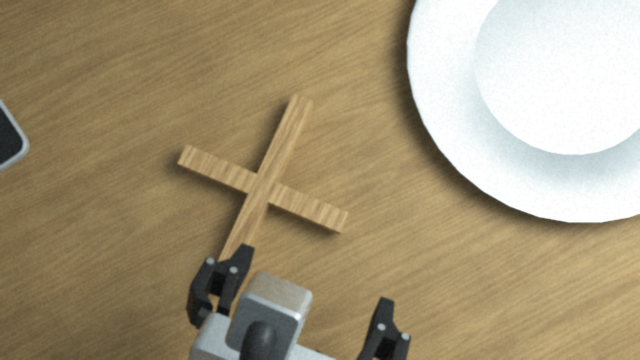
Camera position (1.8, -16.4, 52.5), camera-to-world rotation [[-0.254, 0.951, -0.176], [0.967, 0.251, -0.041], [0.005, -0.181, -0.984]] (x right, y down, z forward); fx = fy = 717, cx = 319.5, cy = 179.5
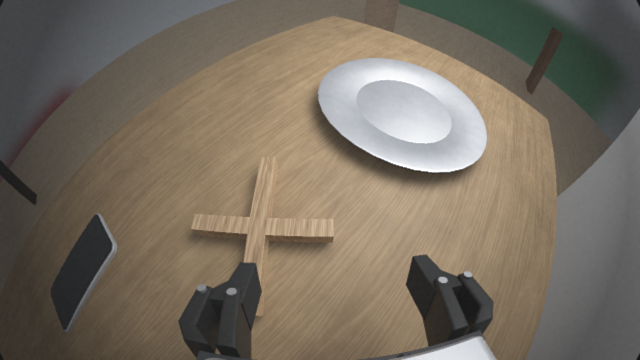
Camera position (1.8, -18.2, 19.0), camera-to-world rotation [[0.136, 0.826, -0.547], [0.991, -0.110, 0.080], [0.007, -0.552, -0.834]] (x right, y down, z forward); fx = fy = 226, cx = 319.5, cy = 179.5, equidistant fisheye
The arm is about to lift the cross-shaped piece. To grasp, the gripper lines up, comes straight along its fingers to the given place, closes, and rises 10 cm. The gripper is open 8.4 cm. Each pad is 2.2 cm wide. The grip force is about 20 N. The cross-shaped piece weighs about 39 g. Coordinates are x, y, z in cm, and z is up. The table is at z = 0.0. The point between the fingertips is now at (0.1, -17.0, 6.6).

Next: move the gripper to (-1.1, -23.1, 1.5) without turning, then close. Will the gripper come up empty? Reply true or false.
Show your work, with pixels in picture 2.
Open fingertips: (203, 276) and (304, 282)
Their height above the table: 1.5 cm
Way in: clear.
The fingers overlap it by 1.5 cm from their tips.
Width at the pads: 1.5 cm
Once gripped, the pads press on it head-on.
Weight: about 39 g
Center of mass: (259, 229)
The pads can hold that.
Answer: false
